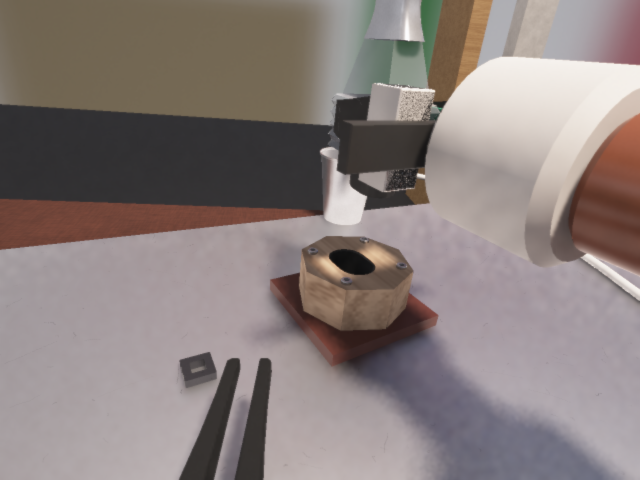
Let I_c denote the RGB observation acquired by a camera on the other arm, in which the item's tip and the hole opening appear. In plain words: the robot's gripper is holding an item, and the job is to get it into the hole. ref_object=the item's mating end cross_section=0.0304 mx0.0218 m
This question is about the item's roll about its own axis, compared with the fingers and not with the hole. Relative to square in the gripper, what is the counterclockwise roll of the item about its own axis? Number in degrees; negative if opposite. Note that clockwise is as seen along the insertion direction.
-6.7
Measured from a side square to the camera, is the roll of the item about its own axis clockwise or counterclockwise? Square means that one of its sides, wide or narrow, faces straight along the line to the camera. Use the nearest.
Counterclockwise
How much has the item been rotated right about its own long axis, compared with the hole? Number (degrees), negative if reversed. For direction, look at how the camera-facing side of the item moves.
-6.7
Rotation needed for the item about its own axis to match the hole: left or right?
Right
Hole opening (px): (351, 261)
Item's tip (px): (371, 189)
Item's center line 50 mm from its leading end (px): (384, 98)
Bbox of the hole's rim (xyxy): [330, 249, 373, 274]
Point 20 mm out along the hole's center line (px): (355, 232)
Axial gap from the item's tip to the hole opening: 48.1 mm
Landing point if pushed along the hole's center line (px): (360, 261)
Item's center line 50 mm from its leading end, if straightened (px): (385, 98)
